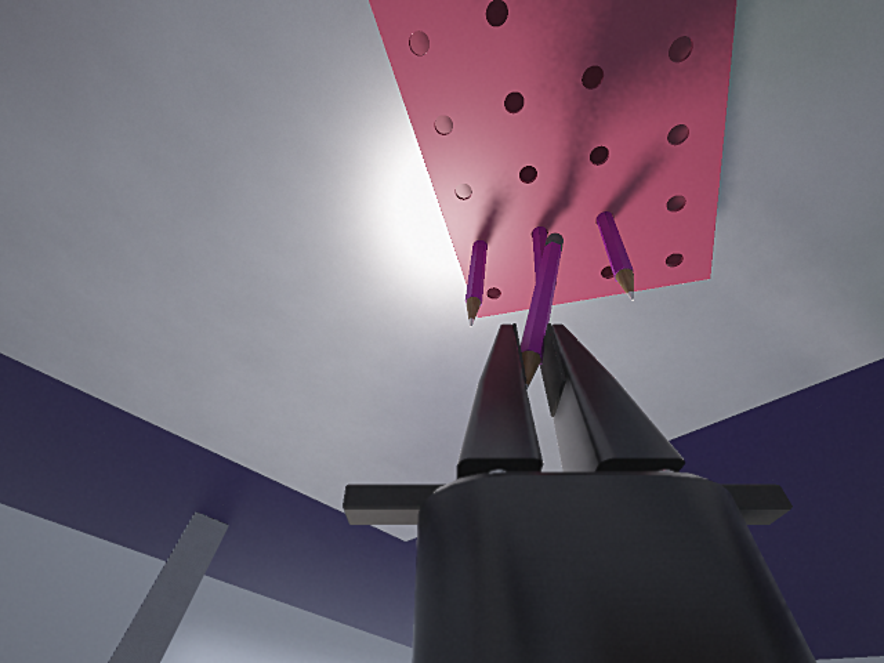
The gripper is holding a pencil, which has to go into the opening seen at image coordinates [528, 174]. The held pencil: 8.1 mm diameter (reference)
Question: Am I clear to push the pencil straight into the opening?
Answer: No. Swing the pencil's rear end 9 degrees right and 6 degrees farther from the camera, pivoting on its leading end. Move the pencil 8.9 mm left and 27.0 mm closer to the camera. Then guide it straight in.
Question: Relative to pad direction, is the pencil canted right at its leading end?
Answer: Yes
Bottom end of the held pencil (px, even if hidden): (555, 239)
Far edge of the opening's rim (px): (529, 183)
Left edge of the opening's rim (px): (519, 176)
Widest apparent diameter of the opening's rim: 19 px
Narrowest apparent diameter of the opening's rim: 17 px
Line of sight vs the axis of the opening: 21 degrees
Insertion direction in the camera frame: [0.13, -0.66, 0.74]
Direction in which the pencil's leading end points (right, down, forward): [0.29, -0.59, 0.75]
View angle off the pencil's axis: 25 degrees
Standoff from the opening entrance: 17.5 mm
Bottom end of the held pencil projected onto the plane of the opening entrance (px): (552, 222)
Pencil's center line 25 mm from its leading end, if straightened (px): (559, 268)
